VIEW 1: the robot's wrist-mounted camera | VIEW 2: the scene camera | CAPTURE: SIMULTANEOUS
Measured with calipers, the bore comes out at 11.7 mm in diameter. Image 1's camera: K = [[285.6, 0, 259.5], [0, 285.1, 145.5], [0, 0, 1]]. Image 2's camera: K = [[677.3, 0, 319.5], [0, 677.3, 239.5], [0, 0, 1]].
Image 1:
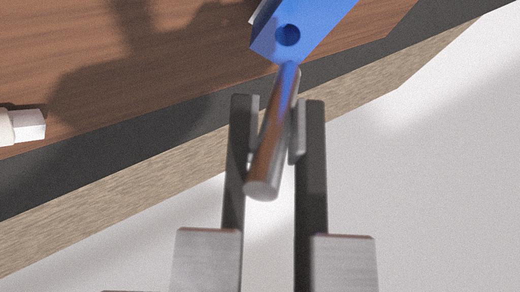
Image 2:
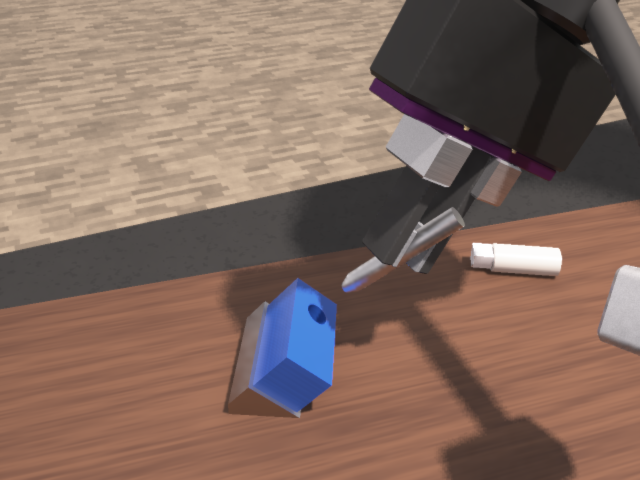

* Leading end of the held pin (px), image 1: [290, 65]
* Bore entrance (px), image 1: [287, 35]
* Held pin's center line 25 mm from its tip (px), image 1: [281, 102]
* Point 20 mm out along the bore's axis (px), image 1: [287, 62]
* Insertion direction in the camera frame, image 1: [0.07, -0.79, 0.60]
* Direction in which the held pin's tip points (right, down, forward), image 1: [0.20, -0.73, 0.66]
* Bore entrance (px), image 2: [317, 313]
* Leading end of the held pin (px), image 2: [344, 287]
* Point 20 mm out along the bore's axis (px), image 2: [344, 290]
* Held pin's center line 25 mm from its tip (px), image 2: [386, 261]
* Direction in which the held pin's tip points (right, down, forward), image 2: [-0.75, 0.51, 0.42]
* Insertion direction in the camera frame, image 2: [-0.64, 0.60, 0.48]
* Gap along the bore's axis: 22.0 mm
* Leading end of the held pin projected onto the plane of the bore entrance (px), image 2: [315, 313]
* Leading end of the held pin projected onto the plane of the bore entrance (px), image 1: [290, 36]

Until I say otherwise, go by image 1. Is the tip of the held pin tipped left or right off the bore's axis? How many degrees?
7° right

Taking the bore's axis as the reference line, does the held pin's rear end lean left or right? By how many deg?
7° left

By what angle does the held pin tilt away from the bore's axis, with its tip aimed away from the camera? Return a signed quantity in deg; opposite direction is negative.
5

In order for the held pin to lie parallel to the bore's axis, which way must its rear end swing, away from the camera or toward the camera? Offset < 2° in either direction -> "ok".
Away

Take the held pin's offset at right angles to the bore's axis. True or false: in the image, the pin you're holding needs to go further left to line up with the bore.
True

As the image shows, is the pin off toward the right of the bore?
Yes

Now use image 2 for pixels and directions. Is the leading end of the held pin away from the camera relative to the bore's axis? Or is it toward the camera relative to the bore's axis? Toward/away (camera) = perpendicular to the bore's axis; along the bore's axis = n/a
Toward

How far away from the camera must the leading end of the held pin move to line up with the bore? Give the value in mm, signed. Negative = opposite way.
1.2
